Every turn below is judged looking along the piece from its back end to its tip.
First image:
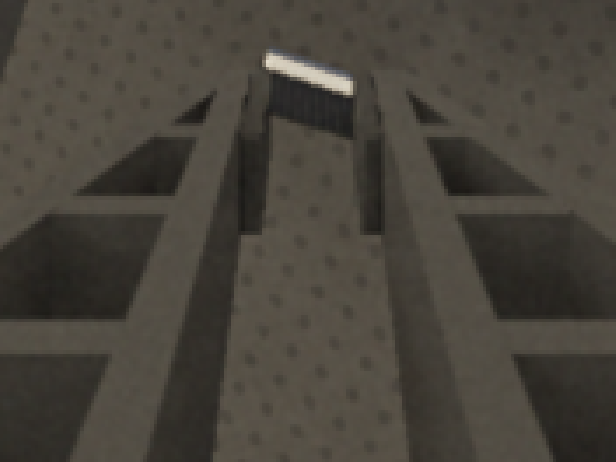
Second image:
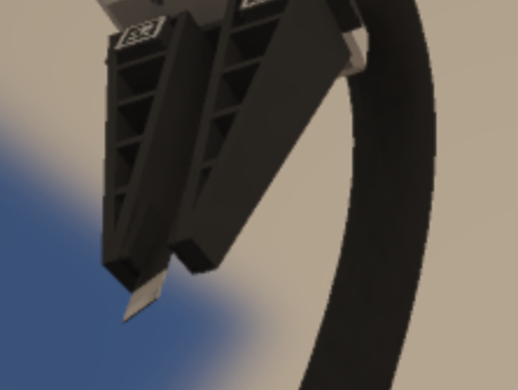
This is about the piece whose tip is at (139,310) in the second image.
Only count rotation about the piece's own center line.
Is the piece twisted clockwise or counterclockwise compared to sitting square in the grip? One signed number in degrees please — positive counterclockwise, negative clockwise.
-18

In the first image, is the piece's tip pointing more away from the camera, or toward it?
Away
